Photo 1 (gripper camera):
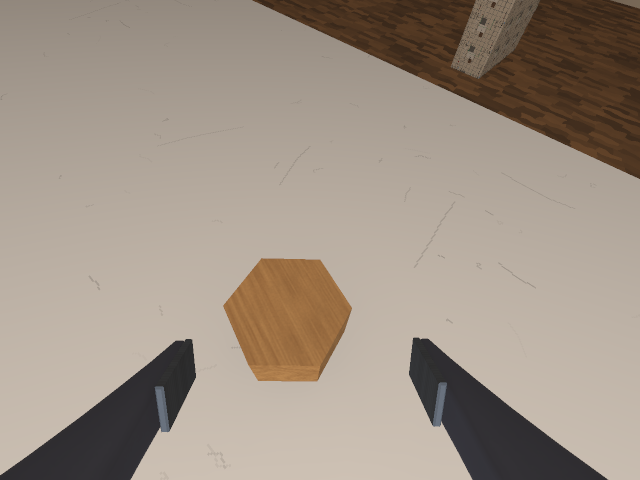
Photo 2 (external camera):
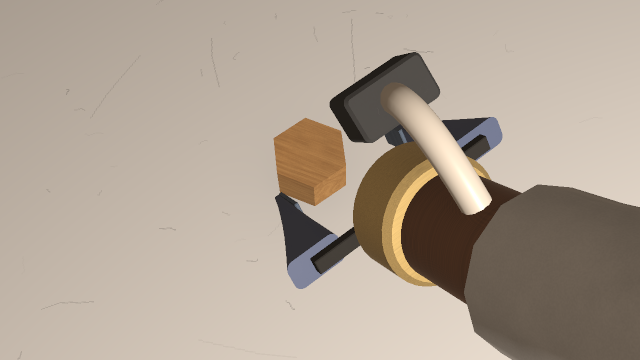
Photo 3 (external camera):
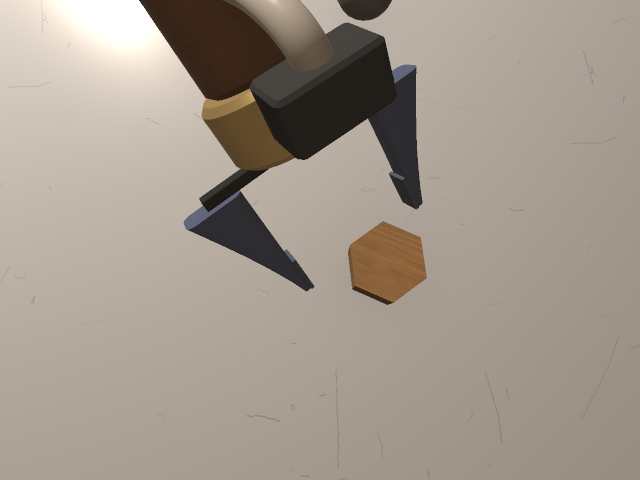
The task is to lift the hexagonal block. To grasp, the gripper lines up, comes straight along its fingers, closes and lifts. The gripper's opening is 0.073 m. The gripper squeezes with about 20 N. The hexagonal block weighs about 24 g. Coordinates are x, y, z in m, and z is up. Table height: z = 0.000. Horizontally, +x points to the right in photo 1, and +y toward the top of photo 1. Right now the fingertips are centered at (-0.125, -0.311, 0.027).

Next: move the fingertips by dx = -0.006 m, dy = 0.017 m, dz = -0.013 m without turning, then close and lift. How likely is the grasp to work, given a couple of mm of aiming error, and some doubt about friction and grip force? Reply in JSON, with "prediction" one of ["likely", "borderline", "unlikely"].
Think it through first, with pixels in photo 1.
Open fingertips: (197, 321) and (379, 321)
Their height above the table: 0.015 m
Way in: clear.
The fingers overlap it by 0.023 m from their tips.
Width at the pads: 0.047 m
Once gripped, the pads press on it head-on.
Weight: about 24 g
Center of mass: (289, 319)
The pads can hold that.
Answer: {"prediction": "likely"}

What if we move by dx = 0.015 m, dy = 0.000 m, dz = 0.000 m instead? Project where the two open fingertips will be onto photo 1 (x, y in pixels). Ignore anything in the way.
(239, 358) and (452, 356)
